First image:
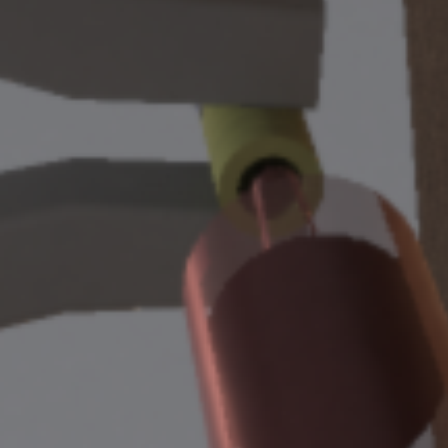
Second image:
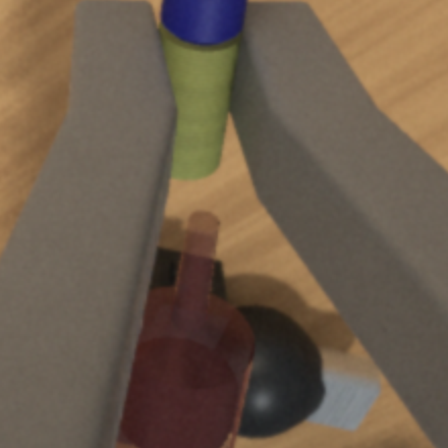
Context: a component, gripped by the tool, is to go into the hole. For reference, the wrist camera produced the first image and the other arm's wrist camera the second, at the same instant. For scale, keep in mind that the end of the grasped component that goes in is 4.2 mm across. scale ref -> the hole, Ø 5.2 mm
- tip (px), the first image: [276, 188]
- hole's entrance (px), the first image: [270, 188]
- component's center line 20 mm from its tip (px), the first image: [306, 297]
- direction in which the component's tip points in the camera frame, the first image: [0.01, -0.52, 0.85]
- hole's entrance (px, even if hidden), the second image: [181, 155]
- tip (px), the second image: [204, 220]
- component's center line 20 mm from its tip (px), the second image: [183, 343]
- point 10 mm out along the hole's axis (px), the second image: [171, 223]
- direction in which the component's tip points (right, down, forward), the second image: [0.00, -0.81, -0.59]
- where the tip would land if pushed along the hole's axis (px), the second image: [214, 160]
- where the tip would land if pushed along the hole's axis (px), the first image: [265, 146]
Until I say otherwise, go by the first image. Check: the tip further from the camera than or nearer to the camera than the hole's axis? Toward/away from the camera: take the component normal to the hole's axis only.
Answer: nearer
